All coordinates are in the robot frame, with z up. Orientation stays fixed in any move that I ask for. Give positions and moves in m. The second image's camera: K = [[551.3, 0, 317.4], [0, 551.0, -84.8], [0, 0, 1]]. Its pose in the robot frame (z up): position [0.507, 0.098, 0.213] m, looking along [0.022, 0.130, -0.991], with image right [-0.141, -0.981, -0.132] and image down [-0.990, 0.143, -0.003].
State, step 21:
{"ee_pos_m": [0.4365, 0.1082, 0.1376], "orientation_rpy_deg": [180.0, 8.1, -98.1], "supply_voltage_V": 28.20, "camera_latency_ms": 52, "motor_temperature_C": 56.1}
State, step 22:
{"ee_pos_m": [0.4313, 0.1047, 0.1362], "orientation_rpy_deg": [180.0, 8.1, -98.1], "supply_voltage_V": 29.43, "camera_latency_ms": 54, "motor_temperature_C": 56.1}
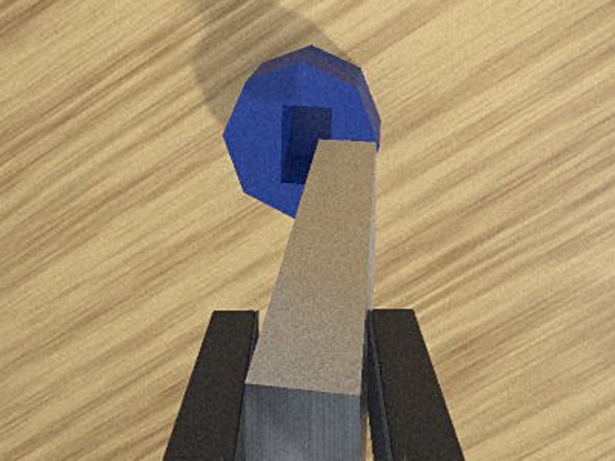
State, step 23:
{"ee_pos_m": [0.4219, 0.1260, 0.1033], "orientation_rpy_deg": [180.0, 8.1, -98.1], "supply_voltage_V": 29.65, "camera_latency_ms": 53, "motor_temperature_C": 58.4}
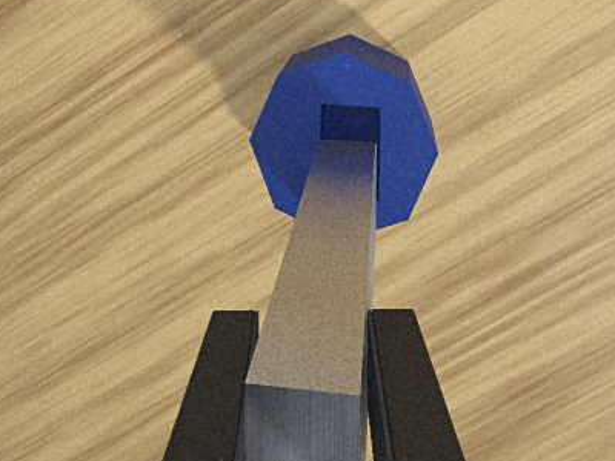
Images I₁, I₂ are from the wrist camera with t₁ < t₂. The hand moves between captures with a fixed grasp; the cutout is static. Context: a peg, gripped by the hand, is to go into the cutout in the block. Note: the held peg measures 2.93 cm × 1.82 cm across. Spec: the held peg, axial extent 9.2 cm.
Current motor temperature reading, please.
58.4 C
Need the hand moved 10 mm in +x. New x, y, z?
[0.4319, 0.1260, 0.1033]
